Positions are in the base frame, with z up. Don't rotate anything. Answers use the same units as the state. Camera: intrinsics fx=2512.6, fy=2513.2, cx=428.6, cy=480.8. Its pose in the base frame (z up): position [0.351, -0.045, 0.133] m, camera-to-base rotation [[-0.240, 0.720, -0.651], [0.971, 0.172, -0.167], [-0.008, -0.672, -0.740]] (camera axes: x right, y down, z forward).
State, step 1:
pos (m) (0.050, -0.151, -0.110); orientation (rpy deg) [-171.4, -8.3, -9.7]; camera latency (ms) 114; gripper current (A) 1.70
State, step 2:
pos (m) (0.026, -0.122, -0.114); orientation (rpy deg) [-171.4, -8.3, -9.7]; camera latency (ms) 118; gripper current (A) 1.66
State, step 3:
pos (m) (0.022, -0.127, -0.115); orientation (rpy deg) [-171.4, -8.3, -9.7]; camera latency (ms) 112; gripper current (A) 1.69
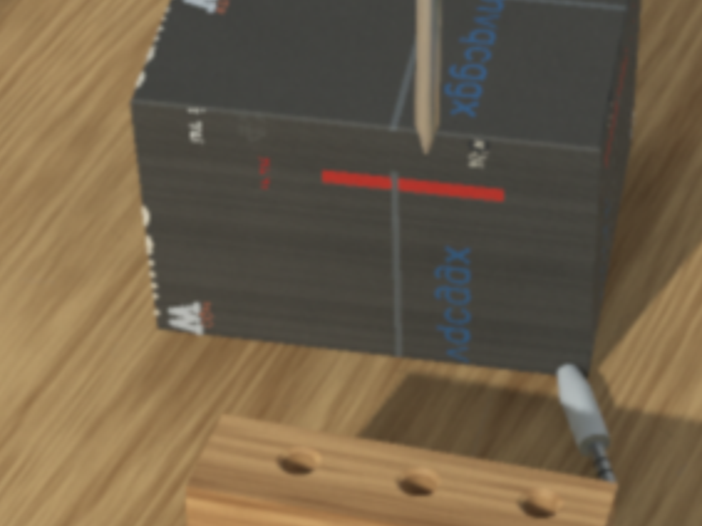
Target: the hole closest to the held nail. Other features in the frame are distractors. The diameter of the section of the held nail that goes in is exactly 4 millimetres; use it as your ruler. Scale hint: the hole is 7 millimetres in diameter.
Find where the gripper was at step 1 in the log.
(0.050, -0.151, -0.110)
